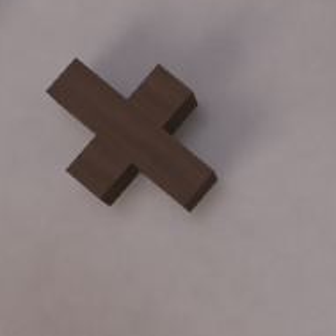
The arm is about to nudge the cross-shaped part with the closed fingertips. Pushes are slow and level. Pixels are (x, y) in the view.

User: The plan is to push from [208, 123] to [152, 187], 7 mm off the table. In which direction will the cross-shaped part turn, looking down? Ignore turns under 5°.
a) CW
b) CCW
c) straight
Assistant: a
